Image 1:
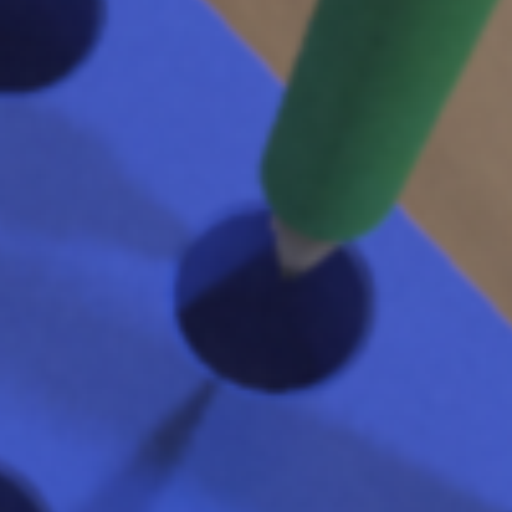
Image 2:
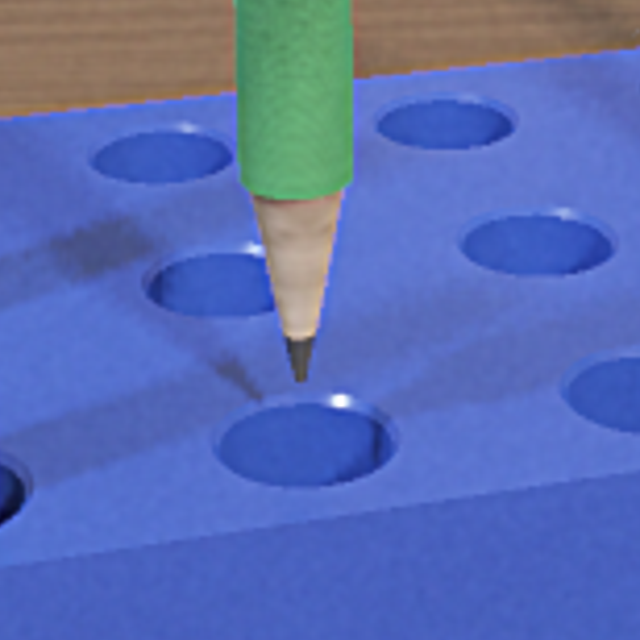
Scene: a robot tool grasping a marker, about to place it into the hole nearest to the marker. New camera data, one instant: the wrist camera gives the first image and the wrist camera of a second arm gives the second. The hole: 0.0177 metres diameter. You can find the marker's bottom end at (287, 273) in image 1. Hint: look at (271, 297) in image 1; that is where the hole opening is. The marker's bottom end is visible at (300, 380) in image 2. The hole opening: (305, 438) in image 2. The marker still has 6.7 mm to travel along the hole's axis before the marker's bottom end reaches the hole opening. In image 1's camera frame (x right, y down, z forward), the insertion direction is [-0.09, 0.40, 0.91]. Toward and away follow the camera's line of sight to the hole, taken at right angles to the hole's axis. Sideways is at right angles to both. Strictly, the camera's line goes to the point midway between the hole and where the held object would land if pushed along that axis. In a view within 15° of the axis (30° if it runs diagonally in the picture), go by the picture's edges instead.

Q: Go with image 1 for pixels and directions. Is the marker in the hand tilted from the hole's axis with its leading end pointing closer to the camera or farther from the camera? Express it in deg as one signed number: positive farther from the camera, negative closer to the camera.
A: 1
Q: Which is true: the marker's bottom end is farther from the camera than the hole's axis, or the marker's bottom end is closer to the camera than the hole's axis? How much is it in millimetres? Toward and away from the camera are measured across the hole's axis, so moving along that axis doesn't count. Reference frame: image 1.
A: 0.1 mm closer
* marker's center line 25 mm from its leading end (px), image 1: (335, 162)
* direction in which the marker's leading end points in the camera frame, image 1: [-0.08, 0.39, 0.92]
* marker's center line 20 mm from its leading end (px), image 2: (296, 197)
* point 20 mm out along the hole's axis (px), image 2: (303, 259)
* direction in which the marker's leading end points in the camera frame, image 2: [0.01, 0.96, 0.27]
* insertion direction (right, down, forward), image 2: [0.00, 0.96, 0.28]
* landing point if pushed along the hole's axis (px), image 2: (301, 440)
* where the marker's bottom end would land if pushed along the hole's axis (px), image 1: (276, 300)
